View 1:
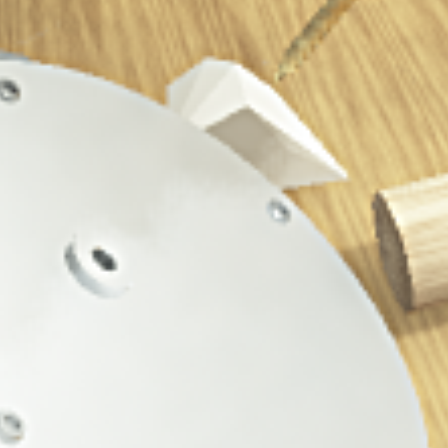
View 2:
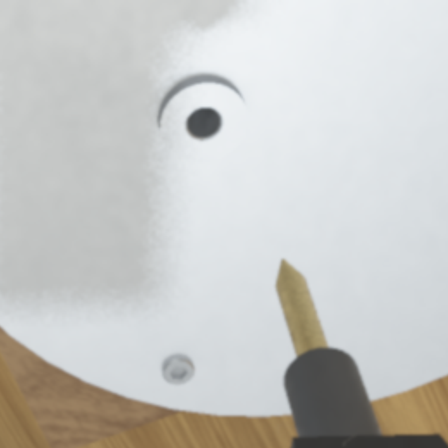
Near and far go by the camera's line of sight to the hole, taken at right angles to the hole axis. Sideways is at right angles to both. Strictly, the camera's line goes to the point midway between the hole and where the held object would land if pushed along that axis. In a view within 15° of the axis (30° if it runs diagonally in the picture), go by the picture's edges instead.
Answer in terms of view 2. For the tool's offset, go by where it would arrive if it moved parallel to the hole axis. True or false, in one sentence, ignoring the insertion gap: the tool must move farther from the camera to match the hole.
True, it must move farther from the camera.
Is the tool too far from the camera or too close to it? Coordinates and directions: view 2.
Too close to the camera, by 2 mm.
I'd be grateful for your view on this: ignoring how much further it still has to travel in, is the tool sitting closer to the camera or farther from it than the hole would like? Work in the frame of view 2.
closer
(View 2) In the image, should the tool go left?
Yes
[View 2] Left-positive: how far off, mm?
-4 mm
